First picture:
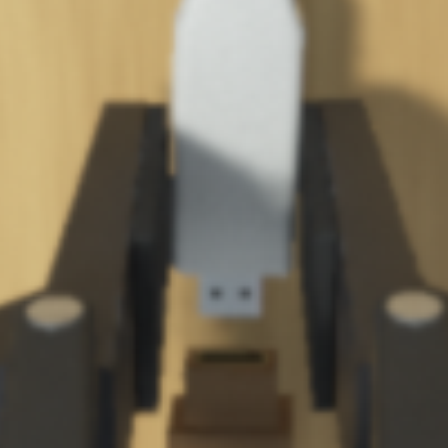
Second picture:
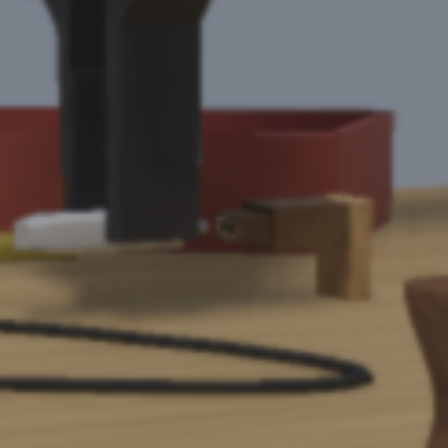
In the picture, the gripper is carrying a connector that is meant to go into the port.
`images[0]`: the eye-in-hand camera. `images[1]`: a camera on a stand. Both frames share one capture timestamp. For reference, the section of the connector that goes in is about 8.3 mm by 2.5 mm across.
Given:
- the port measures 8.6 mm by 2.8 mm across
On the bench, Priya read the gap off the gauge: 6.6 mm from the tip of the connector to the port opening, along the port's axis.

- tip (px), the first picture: (229, 313)
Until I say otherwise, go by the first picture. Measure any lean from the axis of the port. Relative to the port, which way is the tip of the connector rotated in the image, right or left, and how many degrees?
Left, 2 degrees
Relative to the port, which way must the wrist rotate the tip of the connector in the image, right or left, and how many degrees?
Right, 2 degrees
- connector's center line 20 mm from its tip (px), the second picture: (119, 230)
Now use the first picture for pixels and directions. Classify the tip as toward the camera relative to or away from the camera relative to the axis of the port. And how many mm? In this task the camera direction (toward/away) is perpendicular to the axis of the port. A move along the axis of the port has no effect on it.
0.7 mm toward
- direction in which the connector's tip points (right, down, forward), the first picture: [-0.04, 0.95, 0.32]
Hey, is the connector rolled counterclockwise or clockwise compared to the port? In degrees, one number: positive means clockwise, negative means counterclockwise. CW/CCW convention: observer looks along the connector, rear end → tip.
-3
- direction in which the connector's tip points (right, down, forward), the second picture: [0.94, -0.10, 0.33]
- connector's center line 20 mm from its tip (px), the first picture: (234, 161)
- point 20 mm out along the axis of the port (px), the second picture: (147, 232)
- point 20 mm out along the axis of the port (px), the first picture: (229, 210)
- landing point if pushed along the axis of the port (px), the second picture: (226, 224)
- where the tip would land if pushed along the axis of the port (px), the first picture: (230, 360)
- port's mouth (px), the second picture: (226, 227)
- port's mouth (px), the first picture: (231, 358)
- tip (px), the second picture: (200, 226)
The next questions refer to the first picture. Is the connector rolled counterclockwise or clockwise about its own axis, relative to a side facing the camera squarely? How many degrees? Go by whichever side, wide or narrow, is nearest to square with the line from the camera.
Hard to tell from this view: somewhere between 8 degrees clockwise and 23 degrees counterclockwise. I'd look again from closer, or from another side.
